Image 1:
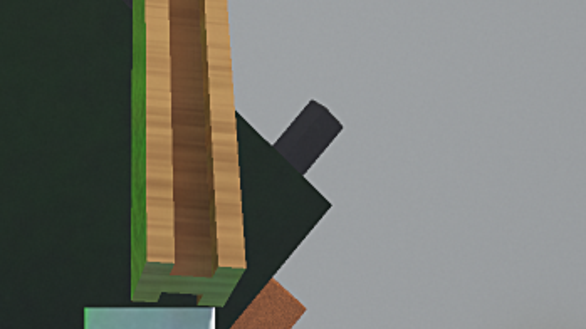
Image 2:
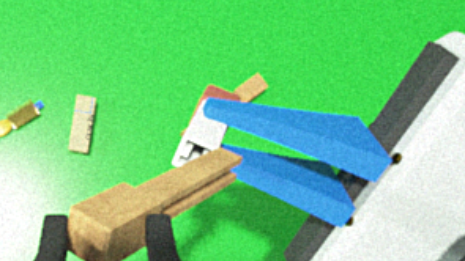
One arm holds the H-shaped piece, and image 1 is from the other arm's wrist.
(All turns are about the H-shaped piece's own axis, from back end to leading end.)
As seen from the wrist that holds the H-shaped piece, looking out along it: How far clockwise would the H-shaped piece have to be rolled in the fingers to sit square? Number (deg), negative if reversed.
-12
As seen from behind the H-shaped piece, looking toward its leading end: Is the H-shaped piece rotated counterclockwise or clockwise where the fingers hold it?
clockwise
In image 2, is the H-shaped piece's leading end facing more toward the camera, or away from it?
away
